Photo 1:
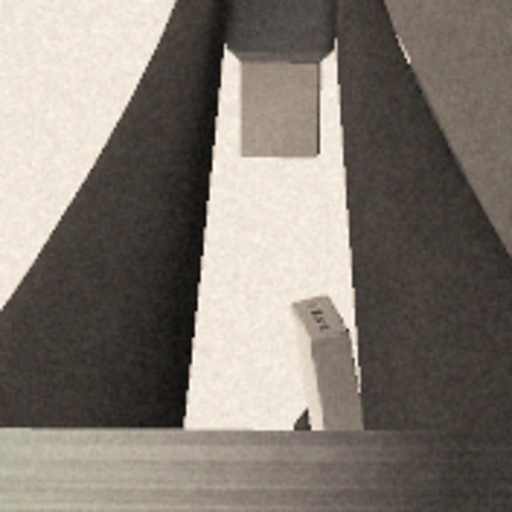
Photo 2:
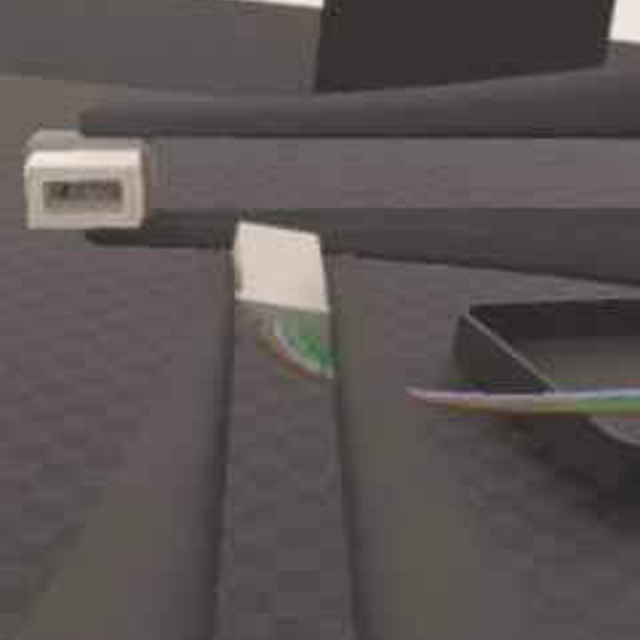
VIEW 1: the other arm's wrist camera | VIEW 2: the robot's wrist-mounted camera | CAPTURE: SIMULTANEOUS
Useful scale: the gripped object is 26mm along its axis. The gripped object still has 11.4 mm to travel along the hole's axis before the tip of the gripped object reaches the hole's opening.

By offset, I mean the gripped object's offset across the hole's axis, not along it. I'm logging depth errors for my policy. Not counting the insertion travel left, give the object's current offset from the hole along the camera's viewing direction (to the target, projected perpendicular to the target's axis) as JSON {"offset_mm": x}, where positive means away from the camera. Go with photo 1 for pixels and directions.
{"offset_mm": -26.7}
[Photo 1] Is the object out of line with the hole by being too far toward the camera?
Yes
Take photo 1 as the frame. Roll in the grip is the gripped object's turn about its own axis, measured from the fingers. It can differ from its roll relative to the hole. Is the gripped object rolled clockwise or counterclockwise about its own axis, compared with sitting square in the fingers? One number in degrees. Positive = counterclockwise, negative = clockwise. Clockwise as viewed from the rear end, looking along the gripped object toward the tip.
-11
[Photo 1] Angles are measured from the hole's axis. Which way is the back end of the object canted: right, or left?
It's canted right.
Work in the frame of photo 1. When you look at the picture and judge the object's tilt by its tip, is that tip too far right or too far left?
The tip is too far left.
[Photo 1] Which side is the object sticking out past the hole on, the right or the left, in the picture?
right
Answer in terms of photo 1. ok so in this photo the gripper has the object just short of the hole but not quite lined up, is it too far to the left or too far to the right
too far to the right
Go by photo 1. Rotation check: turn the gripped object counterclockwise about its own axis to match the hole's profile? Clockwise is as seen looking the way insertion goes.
Yes
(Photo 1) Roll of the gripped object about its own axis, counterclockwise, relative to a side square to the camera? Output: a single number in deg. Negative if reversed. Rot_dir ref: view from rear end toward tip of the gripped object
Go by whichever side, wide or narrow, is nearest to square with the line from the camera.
-8
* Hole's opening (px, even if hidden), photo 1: (278, 138)
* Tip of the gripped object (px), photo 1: (318, 316)
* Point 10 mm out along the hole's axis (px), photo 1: (277, 216)
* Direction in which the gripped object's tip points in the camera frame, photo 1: [-0.15, -0.95, -0.29]
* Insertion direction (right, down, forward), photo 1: [0.03, -0.96, -0.28]
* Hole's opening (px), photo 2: (82, 197)
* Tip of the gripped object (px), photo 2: (275, 243)
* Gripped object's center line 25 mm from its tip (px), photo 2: (283, 320)
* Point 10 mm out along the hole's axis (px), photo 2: (77, 210)
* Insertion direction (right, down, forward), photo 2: [-0.07, -0.33, 0.94]
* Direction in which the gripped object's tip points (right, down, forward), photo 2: [-0.06, -0.49, 0.87]
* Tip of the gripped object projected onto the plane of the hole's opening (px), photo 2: (272, 226)
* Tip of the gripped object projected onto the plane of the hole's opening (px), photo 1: (321, 215)
